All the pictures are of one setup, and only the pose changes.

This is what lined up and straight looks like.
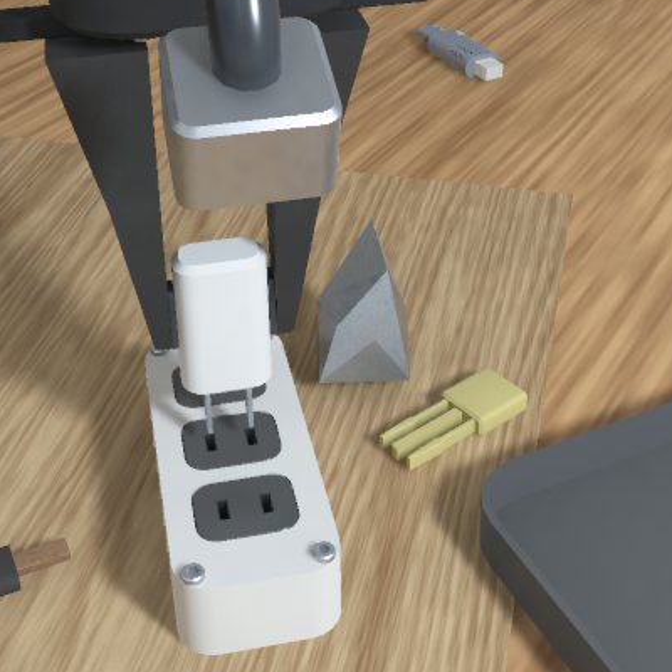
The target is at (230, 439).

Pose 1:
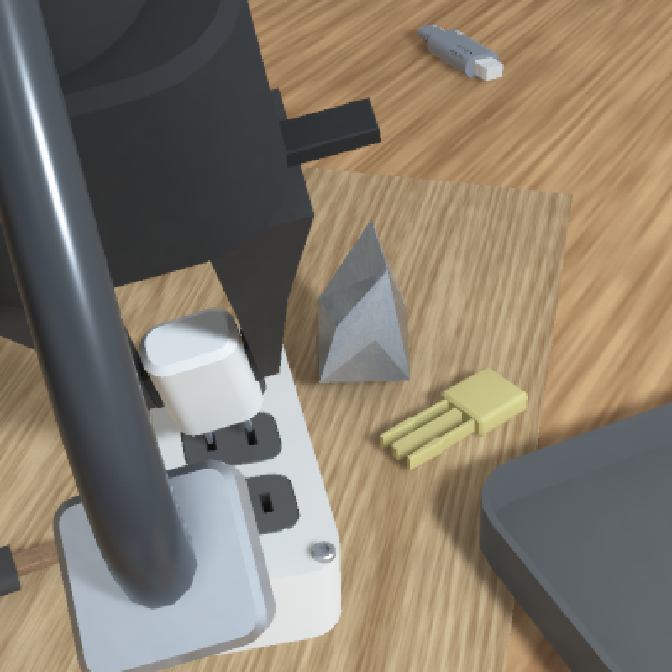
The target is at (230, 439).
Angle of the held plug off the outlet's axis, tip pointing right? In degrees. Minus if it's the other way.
+9

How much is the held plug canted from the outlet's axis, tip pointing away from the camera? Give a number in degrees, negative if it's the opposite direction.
+27

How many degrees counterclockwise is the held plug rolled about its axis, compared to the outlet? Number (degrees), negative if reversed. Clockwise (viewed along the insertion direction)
+2

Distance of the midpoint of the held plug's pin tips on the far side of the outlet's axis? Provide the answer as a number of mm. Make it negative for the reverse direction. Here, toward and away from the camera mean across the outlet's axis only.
+2.1
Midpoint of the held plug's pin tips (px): (229, 428)

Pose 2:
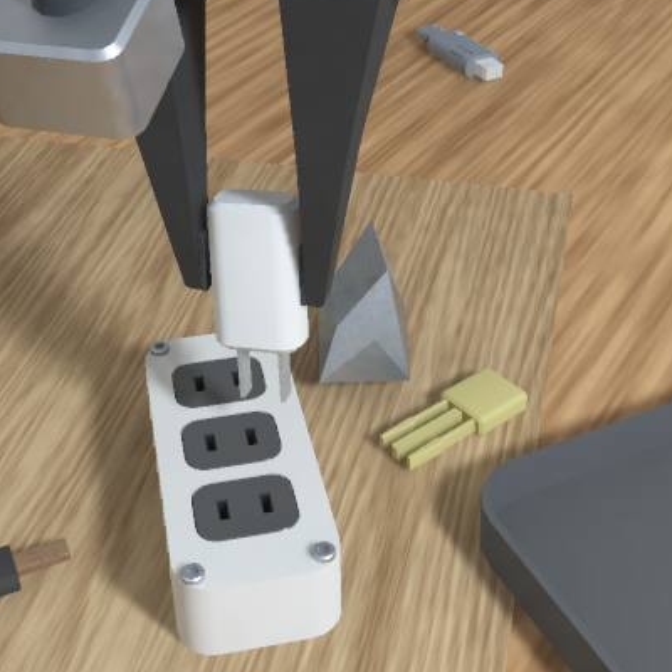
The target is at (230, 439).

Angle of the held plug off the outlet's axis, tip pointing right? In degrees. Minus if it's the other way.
0

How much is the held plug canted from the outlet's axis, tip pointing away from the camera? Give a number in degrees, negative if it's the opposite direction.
-11

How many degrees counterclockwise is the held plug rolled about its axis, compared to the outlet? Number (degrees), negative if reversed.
-28

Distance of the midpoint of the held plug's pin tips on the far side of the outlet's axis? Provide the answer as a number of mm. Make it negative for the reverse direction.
-5.8
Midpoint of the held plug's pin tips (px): (266, 395)

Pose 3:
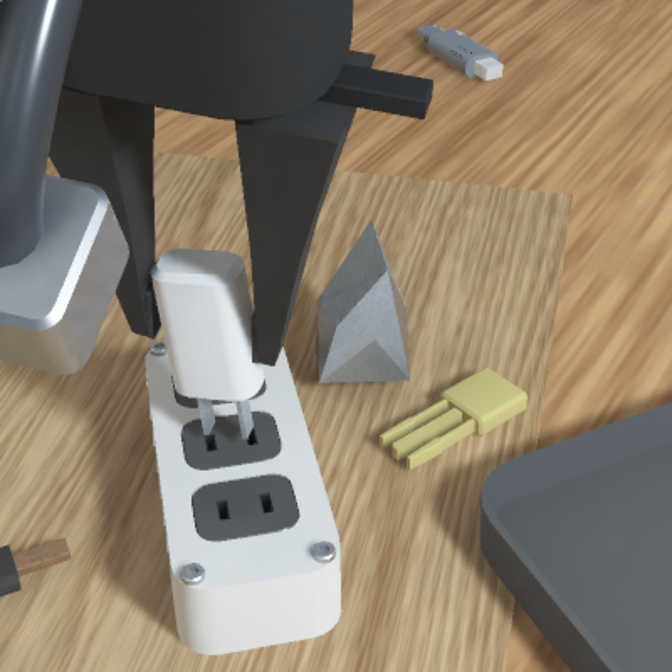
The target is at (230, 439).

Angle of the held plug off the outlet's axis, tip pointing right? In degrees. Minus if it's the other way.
+6

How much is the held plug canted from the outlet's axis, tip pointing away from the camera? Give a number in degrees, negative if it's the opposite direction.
0

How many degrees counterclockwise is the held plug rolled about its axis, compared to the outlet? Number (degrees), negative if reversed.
-27

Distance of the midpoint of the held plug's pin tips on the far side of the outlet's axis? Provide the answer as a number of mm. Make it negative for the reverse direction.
-0.1
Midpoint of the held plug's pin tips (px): (229, 431)

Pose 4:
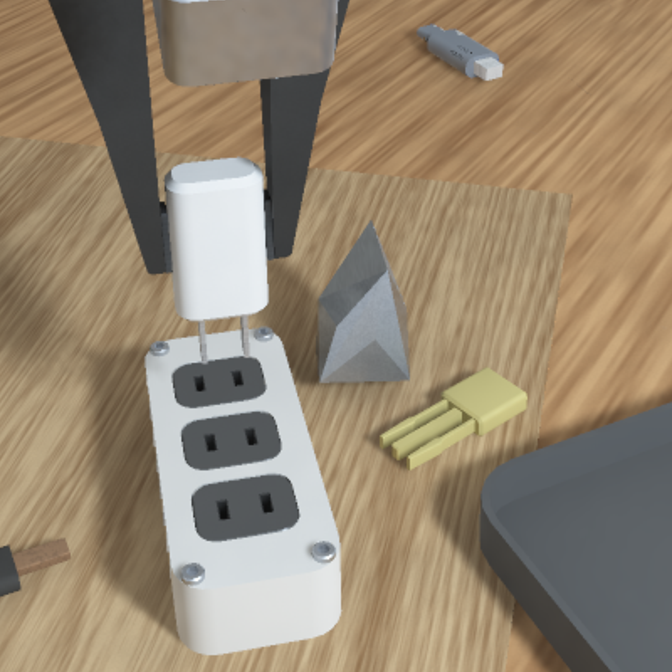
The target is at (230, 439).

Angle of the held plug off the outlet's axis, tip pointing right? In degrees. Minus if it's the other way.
0

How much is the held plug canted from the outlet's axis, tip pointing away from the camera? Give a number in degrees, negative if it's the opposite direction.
0

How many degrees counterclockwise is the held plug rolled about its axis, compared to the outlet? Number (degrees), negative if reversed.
0

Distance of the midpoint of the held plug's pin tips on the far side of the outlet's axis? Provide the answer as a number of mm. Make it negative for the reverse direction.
-0.4
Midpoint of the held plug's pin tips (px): (224, 355)

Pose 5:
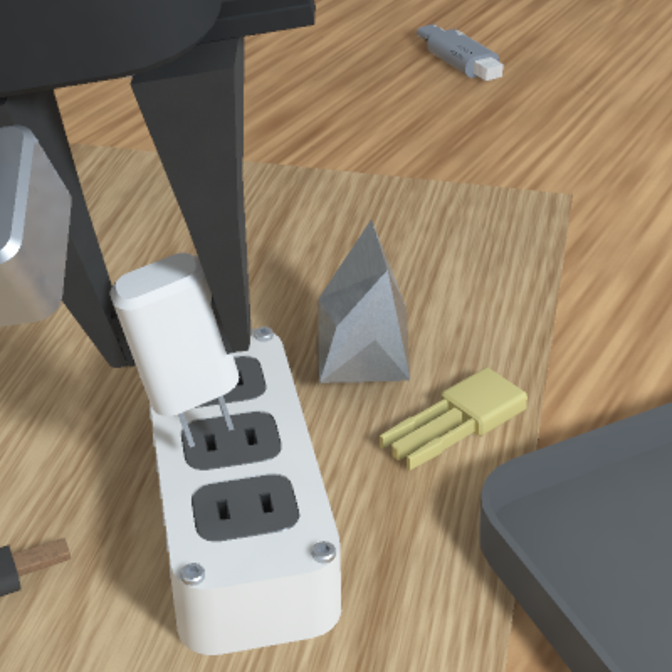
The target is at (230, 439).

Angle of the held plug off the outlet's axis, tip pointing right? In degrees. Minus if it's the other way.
+11

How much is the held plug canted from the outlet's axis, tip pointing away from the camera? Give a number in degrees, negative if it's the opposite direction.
+5

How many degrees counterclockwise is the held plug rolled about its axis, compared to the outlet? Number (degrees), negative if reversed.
+9

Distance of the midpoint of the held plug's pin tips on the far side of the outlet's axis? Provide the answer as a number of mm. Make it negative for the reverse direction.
-3.9
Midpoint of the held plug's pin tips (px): (209, 432)

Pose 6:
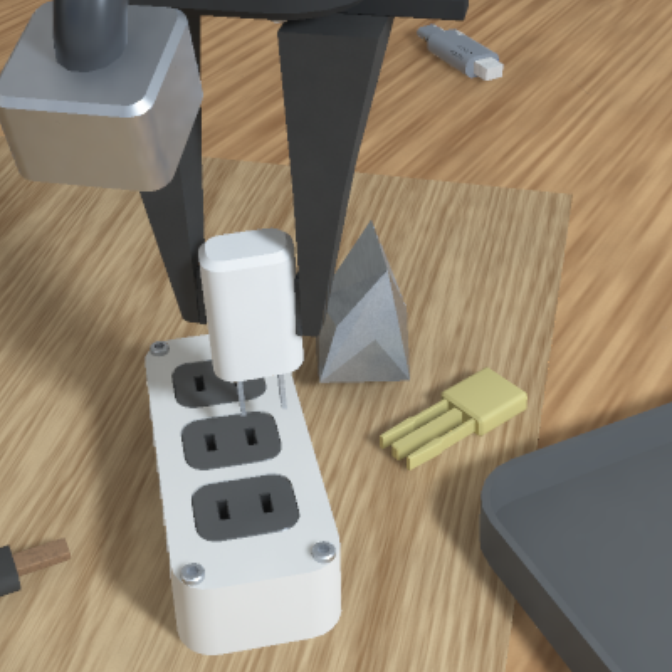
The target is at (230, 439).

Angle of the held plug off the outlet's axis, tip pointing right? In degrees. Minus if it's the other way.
+2

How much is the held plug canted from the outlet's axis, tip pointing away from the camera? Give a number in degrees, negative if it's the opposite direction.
+6

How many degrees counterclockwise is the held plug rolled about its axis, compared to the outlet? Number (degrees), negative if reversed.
-2

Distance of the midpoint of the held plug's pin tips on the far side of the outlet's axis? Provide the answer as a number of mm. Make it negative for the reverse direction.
+1.8
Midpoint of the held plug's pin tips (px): (263, 406)

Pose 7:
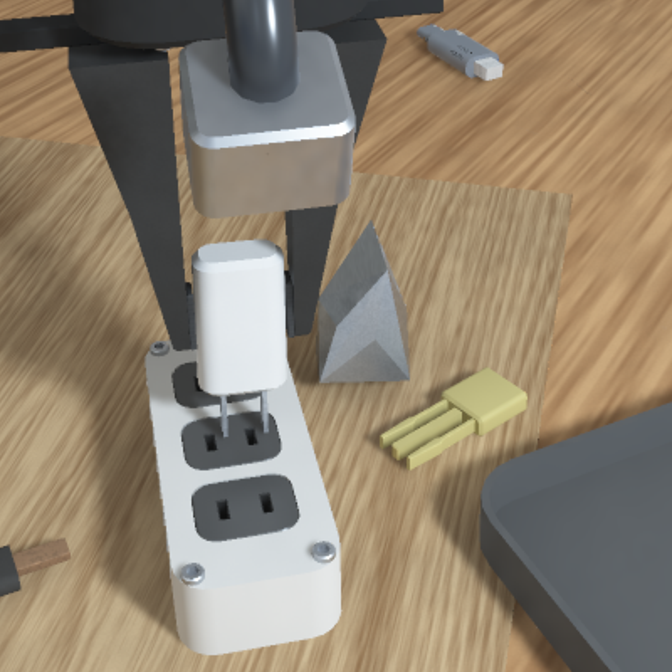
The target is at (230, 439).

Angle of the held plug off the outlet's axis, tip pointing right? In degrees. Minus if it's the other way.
-1

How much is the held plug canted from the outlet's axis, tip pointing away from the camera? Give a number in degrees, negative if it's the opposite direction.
-4

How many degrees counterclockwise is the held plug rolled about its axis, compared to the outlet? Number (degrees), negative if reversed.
-1

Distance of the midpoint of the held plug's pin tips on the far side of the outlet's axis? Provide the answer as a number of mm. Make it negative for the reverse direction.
+3.4
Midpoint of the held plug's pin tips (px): (244, 429)
